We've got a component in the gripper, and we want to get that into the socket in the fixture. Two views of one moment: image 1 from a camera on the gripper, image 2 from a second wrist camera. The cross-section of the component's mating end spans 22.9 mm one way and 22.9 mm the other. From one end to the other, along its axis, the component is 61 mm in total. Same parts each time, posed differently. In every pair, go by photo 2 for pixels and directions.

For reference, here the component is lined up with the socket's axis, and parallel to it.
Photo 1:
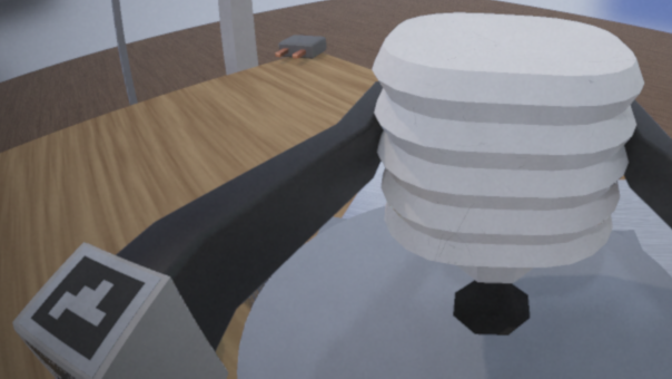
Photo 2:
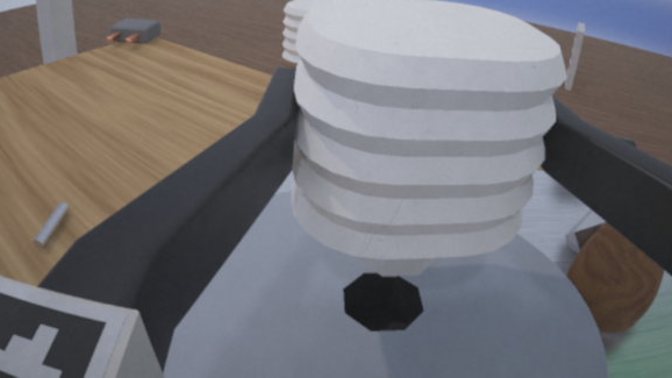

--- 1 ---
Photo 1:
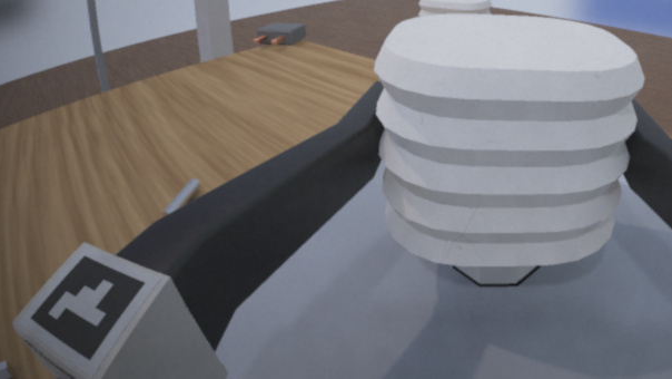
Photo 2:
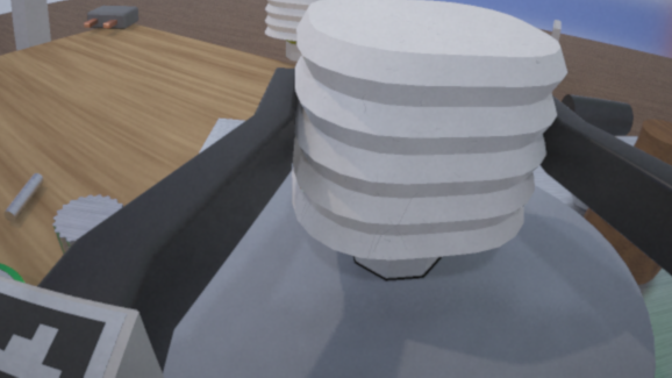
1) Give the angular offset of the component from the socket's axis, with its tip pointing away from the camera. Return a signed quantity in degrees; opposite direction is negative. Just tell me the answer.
0

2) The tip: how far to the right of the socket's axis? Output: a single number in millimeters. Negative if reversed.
-0.2

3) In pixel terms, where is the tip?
(395, 247)

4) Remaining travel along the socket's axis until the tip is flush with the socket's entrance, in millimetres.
0.3 mm

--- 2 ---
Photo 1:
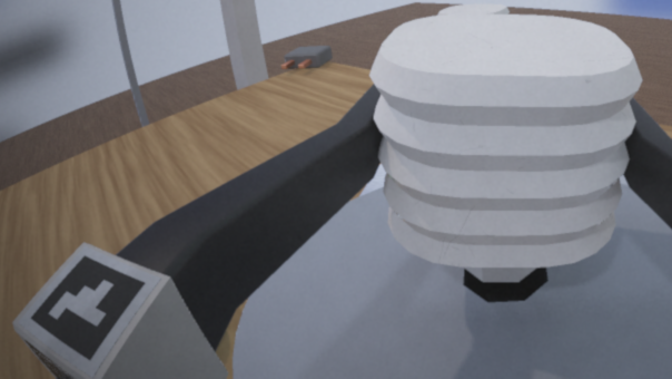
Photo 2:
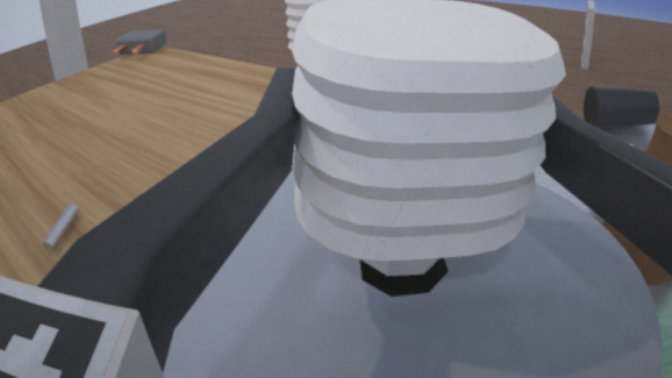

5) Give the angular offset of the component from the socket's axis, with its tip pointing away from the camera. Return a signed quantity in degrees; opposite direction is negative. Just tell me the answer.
1

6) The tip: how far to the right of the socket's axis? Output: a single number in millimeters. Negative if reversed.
-1.4

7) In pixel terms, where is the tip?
(399, 245)

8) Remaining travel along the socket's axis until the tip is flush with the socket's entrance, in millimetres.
5.9 mm

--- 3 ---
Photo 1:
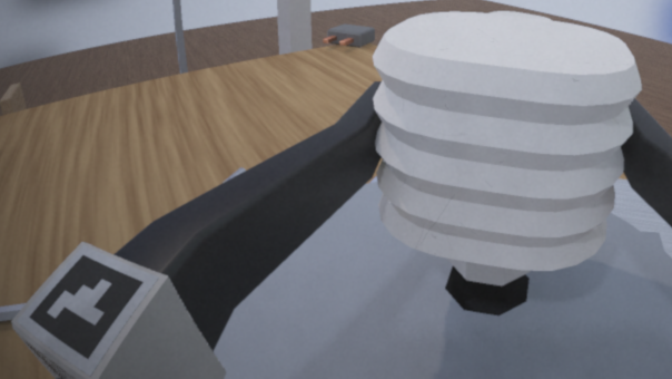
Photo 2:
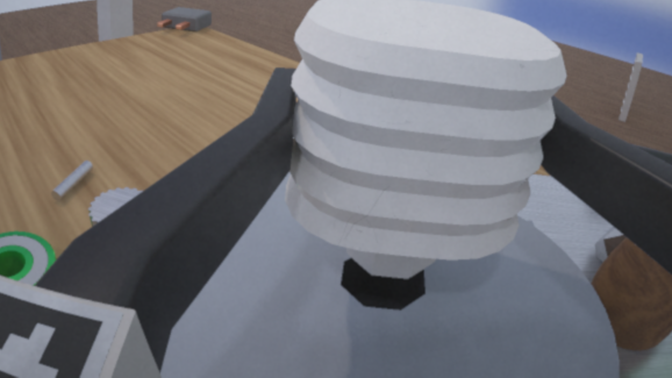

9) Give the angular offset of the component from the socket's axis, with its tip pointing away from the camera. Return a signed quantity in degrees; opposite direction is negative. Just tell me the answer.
0

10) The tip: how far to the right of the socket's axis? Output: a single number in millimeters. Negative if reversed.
0.0

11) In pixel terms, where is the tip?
(390, 248)

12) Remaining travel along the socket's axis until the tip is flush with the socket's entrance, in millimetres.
11.5 mm

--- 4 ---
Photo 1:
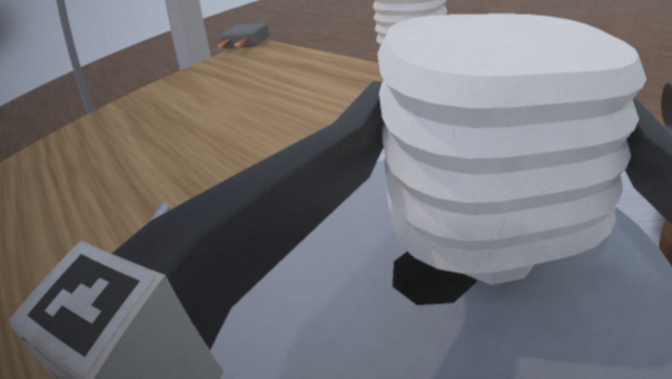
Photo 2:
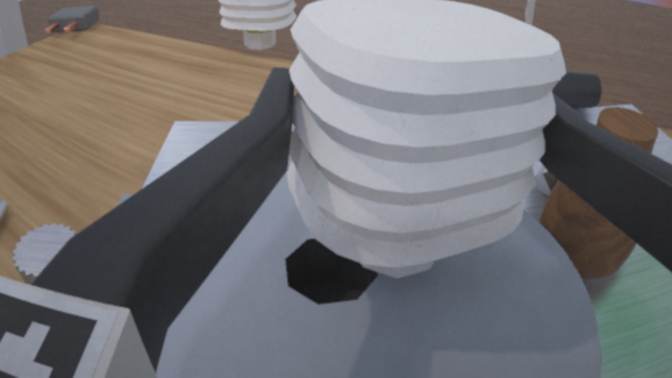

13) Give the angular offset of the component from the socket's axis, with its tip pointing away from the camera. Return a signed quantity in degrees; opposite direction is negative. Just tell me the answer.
-4

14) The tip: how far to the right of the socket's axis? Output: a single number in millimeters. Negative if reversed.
16.4

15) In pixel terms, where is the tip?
(394, 246)

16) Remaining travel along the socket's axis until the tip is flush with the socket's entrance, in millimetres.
4.0 mm
